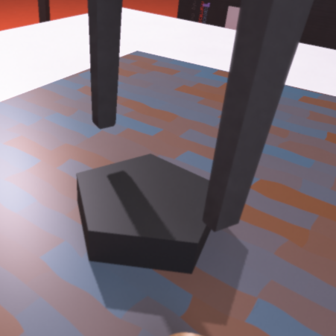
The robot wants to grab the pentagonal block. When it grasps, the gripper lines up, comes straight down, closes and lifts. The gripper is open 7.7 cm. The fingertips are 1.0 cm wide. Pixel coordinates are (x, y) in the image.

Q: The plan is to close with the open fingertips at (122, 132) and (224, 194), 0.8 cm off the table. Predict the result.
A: The fingers miss it, and close on air.
